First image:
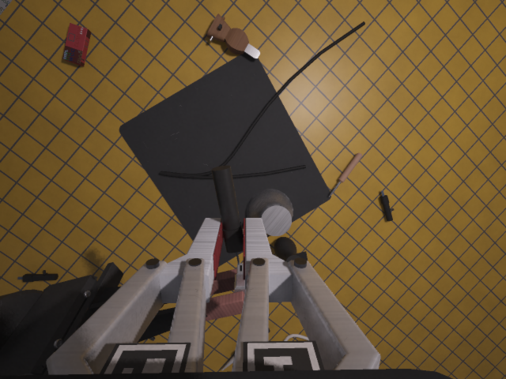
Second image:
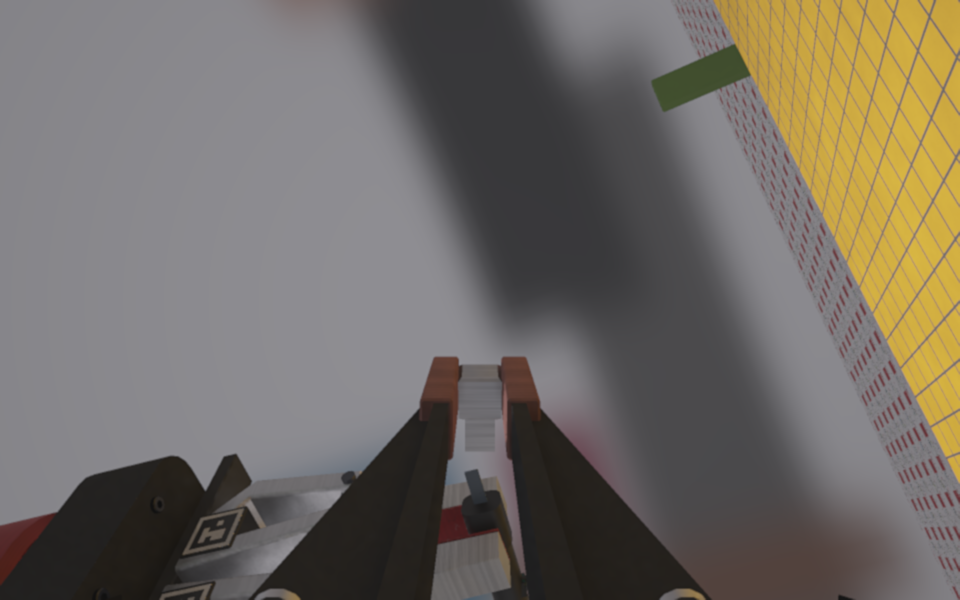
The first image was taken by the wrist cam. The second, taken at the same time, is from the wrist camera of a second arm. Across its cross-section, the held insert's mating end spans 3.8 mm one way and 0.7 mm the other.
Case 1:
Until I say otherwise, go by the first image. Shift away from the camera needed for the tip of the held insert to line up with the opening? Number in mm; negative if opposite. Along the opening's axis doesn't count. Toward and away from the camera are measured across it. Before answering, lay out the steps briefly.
The first image: tip at (238, 263), opening at (240, 268)
The second image: tip at (470, 470), opening at (480, 446)
Let g be the gap along the axis, d the offset away from the first image's camera, and s the offset to the right in the first image
s ≈ -1.2 mm
In the first image it looks 2.8 mm out along the axis: 0.64 g + 0.77 d = 2.8
In the second image it looks -2.4 mm across the axis (right is positive): 1.0 d + 0.02 s = -2.4
Solving: g = 7.2 mm, d = -2.4 mm
Answer: 2.4
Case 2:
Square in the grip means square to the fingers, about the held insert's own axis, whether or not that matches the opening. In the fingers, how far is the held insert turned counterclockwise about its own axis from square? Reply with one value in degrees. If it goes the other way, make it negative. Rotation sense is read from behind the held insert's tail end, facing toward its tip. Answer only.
0
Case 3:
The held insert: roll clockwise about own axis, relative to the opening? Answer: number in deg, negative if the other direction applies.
-1
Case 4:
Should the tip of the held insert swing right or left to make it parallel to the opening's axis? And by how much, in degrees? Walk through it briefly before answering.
Tip at (238, 263)
50 mm back along its center line: (222, 176)
If it were straight, that would be at (238, 186)
The difference has a component of 16.5 px left
At about 2.13 px/mm, that's 16.5 / 2.13 = 7.7 mm
Its tail end leans asin(7.7 / 50) = 9° that way, so its tip points right
Answer: left, 9°
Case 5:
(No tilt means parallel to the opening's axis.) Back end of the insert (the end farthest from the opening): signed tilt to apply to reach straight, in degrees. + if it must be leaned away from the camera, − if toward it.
-16°
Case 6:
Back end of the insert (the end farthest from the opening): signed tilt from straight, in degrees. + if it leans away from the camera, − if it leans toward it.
16°
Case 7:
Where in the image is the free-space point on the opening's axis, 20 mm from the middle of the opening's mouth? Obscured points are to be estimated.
(240, 243)
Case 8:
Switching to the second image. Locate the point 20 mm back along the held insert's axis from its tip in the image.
(490, 532)
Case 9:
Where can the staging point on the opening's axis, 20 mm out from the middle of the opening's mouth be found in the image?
(480, 504)
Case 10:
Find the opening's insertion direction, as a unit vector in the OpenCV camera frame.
[0.00, -0.89, -0.45]
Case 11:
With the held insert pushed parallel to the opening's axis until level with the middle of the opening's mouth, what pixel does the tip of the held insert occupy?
(470, 449)
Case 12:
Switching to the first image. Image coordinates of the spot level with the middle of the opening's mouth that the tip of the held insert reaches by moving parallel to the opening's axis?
(238, 271)
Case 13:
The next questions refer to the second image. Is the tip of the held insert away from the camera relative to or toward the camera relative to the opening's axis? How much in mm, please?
toward, 1.1 mm
